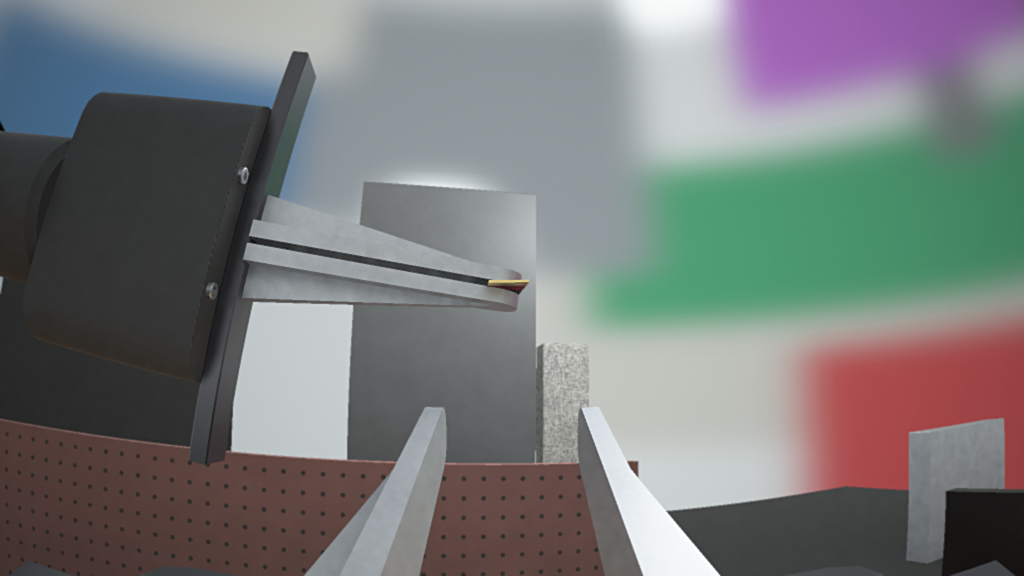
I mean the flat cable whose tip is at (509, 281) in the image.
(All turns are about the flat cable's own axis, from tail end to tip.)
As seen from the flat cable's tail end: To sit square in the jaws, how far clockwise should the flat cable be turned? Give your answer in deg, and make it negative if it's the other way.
-11

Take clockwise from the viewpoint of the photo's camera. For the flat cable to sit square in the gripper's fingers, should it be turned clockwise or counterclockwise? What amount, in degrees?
clockwise, 11 degrees
